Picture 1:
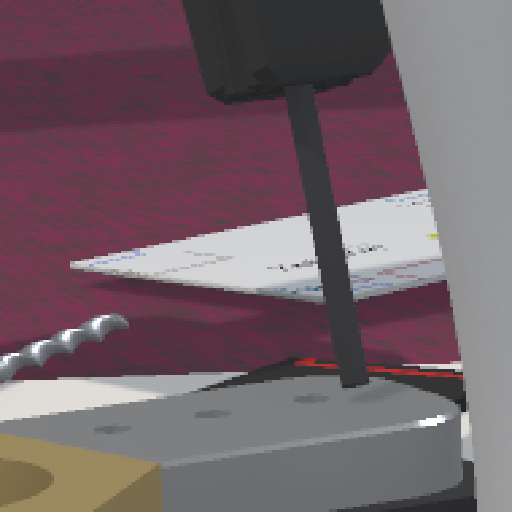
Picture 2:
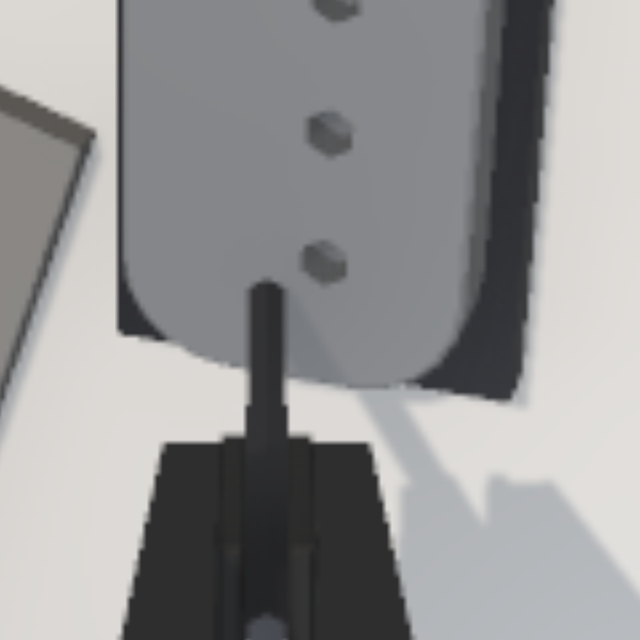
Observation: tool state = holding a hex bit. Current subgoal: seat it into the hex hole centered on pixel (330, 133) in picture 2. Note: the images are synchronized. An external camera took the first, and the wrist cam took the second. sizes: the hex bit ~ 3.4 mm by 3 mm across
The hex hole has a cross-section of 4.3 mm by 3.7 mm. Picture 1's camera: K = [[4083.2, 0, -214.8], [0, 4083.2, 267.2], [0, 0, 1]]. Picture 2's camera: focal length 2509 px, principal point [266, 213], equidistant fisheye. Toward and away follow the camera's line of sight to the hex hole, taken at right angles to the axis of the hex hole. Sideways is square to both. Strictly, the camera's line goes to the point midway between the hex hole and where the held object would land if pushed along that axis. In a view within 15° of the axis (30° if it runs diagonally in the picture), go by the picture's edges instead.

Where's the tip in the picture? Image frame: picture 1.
[356, 386]
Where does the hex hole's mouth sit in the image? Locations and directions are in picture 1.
[212, 413]
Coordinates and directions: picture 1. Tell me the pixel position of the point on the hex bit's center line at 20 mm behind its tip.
[319, 199]
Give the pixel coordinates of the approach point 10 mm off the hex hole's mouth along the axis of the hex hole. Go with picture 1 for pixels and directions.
[207, 319]
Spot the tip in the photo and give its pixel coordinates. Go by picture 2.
[266, 296]
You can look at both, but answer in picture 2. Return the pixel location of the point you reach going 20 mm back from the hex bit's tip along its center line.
[266, 425]
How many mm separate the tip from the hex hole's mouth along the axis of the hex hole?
1.6 mm
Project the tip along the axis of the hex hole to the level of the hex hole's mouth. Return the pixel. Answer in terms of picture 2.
[272, 287]
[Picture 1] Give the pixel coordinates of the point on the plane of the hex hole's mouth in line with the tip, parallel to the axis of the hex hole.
[356, 401]
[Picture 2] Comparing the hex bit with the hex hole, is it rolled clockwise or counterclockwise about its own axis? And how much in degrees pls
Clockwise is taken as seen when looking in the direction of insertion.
Unclear from this view: somewhere between 24° clockwise and 5° counterclockwise. A closer look or another angle would help.
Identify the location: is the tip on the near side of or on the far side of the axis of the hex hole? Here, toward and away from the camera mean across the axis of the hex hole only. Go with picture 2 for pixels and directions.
far side
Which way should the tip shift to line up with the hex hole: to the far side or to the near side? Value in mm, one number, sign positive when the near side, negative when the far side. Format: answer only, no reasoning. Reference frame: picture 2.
14.9
